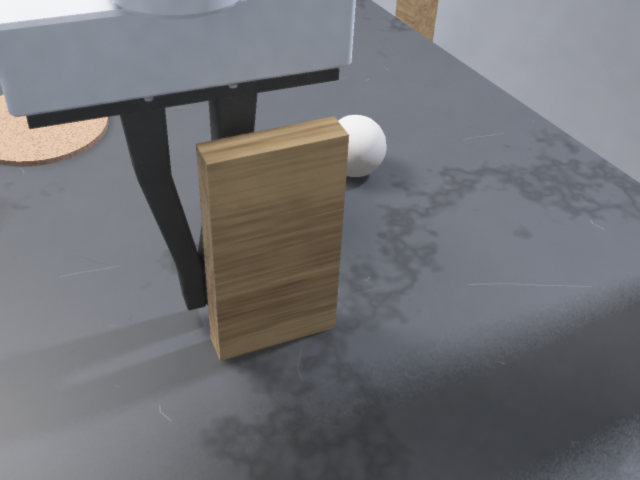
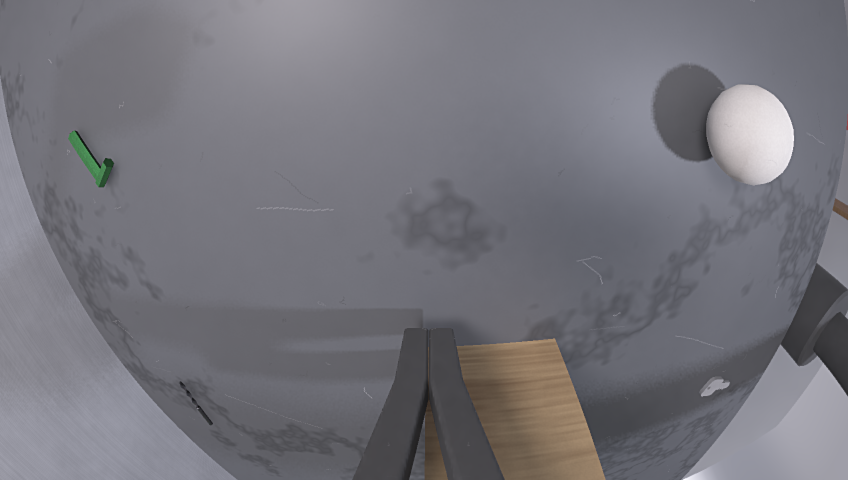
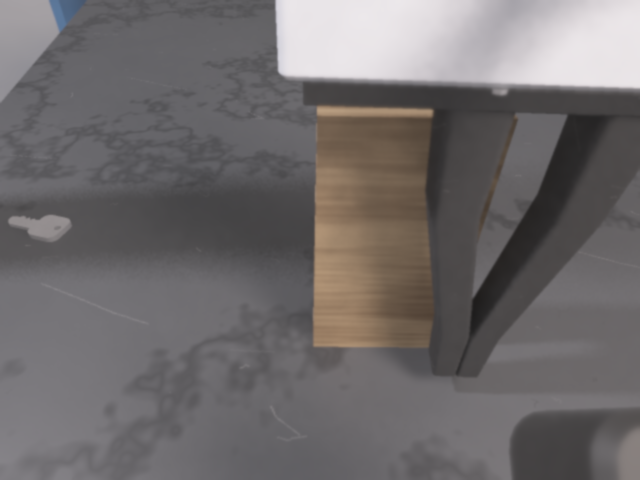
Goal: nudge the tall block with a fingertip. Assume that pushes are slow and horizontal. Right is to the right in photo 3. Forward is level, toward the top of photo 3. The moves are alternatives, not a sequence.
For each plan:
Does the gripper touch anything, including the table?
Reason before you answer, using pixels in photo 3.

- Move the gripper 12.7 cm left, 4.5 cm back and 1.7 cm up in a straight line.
Path of the gripper's tip: (452, 362) to (105, 447)
Height above the table: 1.3 cm to 3.0 cm
Nothing is in the way.
Answer: No

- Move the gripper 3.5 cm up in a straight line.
Path of the gripper's tip: (452, 362) to (472, 308)
Height above the table: 1.3 cm to 4.9 cm
Nothing is in the way.
Answer: No
